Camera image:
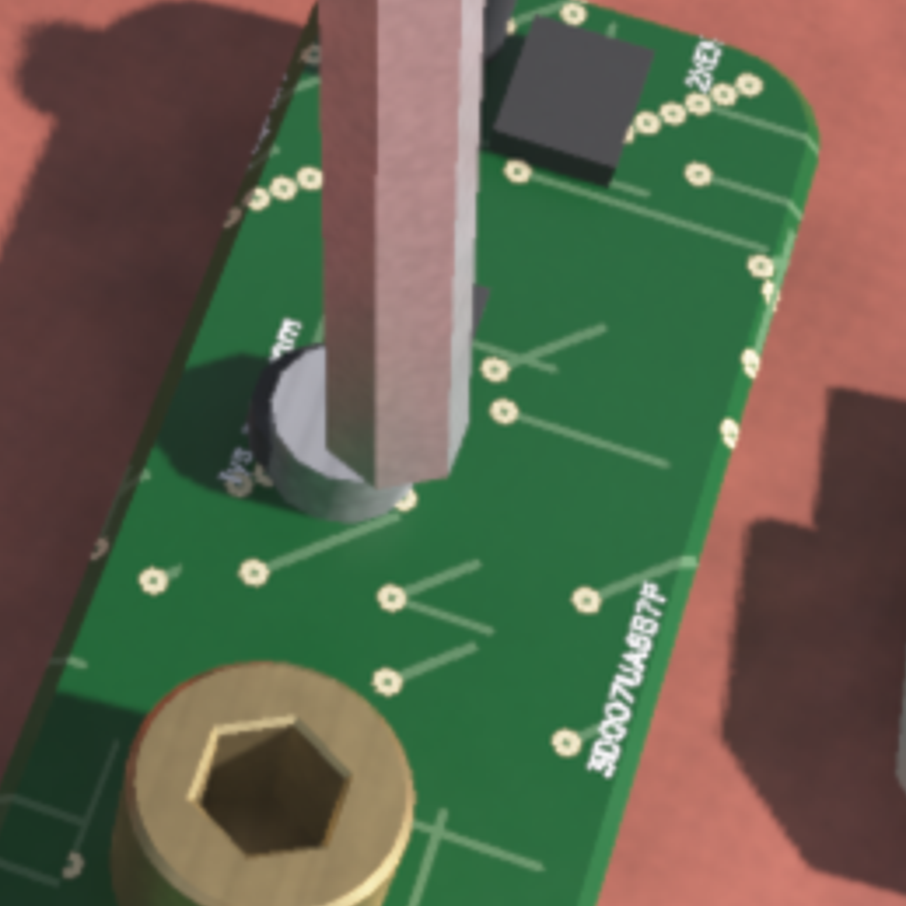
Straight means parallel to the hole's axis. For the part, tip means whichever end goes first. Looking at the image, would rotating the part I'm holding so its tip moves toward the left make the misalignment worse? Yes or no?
No

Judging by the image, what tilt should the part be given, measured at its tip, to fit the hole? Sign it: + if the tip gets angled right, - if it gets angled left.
-11°

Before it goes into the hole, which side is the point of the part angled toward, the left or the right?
It's angled toward the right.

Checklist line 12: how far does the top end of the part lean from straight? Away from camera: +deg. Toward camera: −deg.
8°

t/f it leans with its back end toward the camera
false

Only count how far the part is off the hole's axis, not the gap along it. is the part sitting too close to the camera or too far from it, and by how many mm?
too far from the camera, 16.9 mm

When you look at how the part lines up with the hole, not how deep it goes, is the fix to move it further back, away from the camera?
No

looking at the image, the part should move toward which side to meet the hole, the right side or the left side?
the left side
